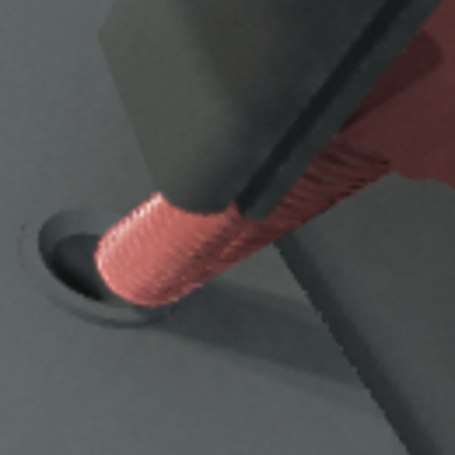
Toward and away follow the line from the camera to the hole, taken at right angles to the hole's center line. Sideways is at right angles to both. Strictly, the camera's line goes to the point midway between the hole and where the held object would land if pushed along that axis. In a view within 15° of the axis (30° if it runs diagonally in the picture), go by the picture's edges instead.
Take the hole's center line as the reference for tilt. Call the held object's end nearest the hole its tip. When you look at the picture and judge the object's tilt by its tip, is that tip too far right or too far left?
The tip is too far left.
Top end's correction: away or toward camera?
away
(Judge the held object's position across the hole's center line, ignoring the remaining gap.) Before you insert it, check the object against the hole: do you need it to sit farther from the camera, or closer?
Farther
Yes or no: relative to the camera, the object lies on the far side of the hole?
No
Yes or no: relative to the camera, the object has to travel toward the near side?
No
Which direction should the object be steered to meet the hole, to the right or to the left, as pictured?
It should be steered to the left.
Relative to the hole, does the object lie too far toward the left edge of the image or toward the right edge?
It lies too far toward the right edge.
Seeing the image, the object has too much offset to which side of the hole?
The right
